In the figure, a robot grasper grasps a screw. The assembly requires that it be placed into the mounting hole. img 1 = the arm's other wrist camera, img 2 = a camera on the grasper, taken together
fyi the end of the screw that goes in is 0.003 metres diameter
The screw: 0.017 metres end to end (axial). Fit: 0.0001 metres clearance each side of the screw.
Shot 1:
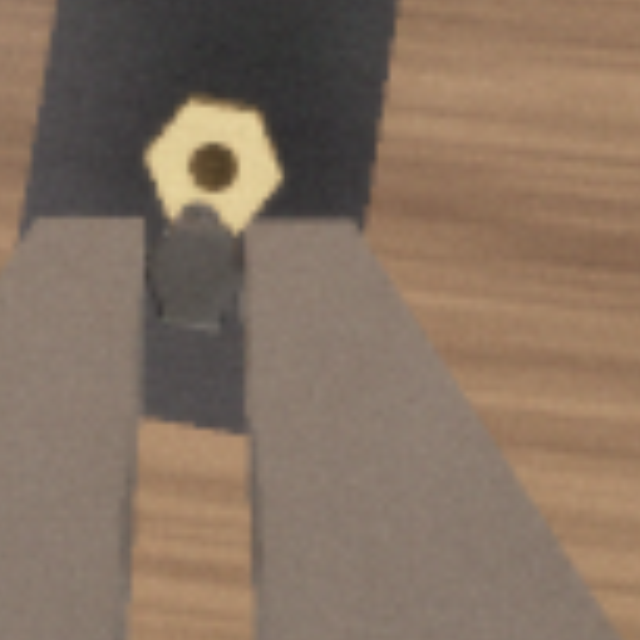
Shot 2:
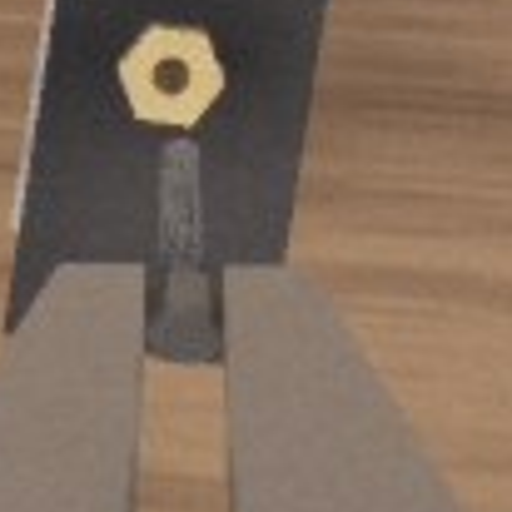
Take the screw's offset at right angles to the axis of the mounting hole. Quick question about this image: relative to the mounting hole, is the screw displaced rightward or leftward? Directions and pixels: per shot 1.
It's displaced leftward.
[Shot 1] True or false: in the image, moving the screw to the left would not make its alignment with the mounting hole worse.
False
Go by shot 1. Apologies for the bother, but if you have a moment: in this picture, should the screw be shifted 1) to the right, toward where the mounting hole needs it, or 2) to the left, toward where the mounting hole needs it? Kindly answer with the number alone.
1
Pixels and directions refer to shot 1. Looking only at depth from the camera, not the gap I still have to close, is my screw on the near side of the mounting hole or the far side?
It's on the near side.
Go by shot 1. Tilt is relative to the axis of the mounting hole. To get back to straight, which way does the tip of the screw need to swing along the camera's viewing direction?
Toward the camera
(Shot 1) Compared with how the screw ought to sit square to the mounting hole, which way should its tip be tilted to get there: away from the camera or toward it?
Toward it
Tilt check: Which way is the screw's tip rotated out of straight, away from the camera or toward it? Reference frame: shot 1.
The tip is rotated 14.5° away from the camera.
